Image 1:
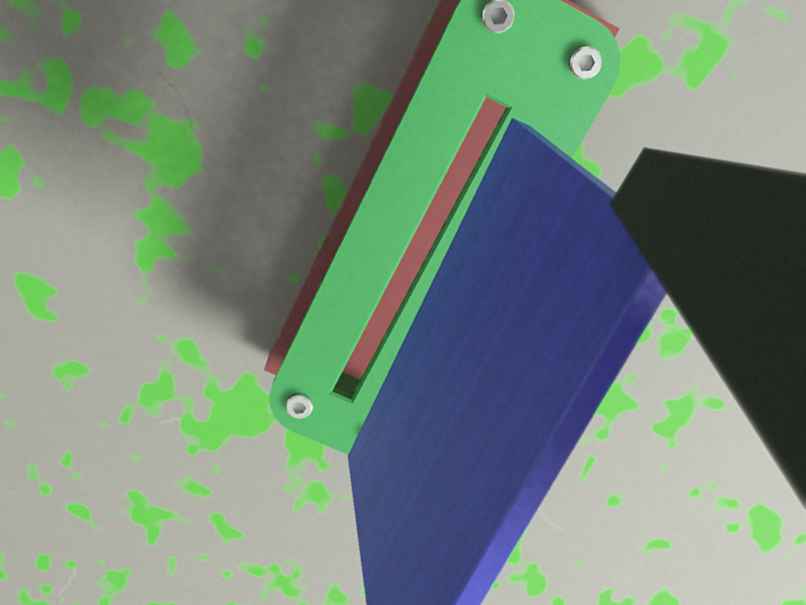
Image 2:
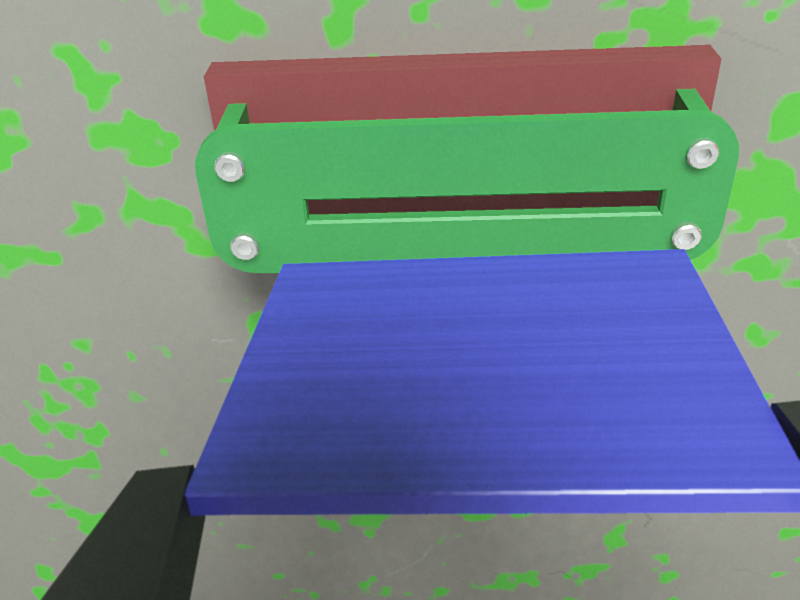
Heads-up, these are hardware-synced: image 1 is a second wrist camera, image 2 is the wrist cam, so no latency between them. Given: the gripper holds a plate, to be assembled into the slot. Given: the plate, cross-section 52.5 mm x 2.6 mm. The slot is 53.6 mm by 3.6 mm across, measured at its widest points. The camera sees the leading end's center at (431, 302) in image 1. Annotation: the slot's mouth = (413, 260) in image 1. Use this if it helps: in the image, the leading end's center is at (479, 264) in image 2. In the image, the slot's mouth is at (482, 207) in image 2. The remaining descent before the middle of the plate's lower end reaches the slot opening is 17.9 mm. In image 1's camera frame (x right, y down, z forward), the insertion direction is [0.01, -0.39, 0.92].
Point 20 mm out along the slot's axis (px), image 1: (415, 312)
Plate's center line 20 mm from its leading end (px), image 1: (460, 374)
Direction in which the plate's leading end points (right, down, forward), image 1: [-0.13, -0.41, 0.90]
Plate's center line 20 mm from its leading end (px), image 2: (481, 345)
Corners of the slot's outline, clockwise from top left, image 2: (305, 201), (663, 192), (660, 213), (307, 222)
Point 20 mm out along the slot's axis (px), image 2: (490, 284)
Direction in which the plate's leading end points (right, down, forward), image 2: [0.07, -0.49, 0.87]
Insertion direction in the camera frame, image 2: [0.03, -0.60, 0.80]
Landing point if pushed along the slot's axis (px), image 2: (472, 197)
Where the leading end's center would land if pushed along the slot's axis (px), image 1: (427, 257)
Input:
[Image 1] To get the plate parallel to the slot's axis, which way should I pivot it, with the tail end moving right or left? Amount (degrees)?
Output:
7.6 degrees left
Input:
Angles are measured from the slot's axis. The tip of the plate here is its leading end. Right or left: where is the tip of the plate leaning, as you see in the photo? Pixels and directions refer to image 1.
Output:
left
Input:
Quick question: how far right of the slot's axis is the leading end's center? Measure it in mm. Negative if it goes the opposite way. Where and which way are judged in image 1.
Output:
2
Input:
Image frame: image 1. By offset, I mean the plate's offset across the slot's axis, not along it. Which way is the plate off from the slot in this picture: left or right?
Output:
right
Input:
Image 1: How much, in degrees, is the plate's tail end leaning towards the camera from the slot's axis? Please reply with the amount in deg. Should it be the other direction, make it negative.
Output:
-1.8
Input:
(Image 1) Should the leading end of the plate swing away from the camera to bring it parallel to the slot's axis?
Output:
Yes
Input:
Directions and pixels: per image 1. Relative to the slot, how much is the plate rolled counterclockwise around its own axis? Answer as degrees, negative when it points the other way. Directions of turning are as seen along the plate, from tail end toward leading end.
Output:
2.1
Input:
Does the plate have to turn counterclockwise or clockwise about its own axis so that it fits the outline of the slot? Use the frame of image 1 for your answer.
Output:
Clockwise
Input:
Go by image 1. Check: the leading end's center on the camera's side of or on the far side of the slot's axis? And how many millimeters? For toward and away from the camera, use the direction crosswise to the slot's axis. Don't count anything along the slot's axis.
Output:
0 mm
